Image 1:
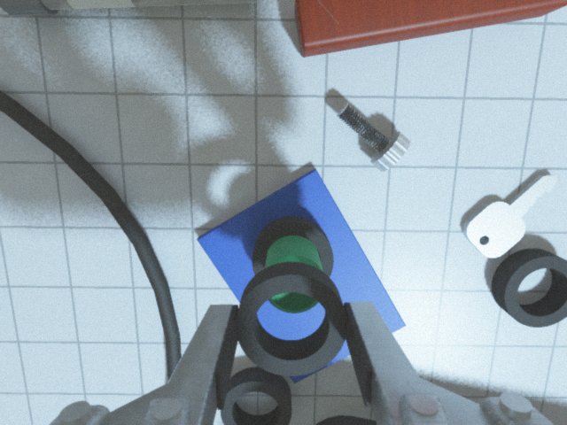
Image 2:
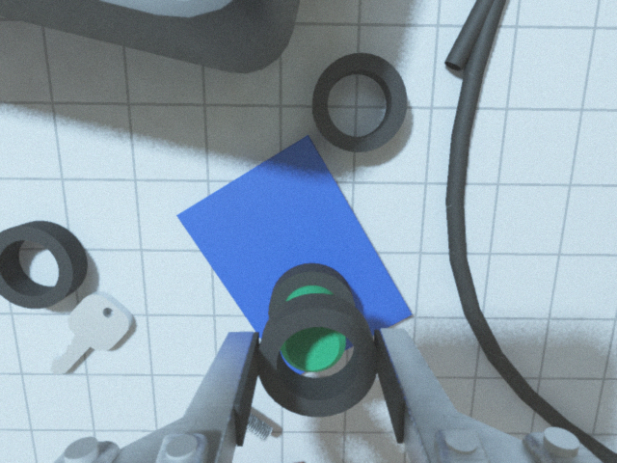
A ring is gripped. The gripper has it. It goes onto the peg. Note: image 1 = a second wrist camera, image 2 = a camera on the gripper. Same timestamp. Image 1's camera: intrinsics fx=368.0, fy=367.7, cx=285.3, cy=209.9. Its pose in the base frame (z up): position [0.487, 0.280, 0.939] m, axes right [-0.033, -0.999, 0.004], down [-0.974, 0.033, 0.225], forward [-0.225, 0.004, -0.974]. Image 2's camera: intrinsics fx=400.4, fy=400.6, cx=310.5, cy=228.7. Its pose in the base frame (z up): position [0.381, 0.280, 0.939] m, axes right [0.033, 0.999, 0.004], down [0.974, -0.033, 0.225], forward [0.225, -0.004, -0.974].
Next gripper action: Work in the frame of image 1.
Shift the ring 1.3 mm right and 3.9 mm toward the camera. Then push it straight on.
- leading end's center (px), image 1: (291, 309)
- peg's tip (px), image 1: (294, 287)
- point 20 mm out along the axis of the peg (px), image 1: (296, 322)
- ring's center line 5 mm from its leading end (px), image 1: (291, 318)
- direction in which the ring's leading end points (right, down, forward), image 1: [0.00, -0.22, 0.97]
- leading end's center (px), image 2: (316, 344)
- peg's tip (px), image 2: (312, 346)
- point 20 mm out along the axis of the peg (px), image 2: (313, 389)
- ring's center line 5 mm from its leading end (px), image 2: (317, 354)
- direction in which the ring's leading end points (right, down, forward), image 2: [0.00, -0.22, 0.97]
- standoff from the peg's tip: 6.1 mm
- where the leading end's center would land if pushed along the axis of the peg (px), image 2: (316, 333)
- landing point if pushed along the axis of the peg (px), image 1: (290, 299)
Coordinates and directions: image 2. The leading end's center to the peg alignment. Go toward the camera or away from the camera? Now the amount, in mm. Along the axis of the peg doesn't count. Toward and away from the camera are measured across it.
3.9 mm away
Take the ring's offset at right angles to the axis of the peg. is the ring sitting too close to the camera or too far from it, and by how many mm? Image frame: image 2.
too close to the camera, 3.9 mm
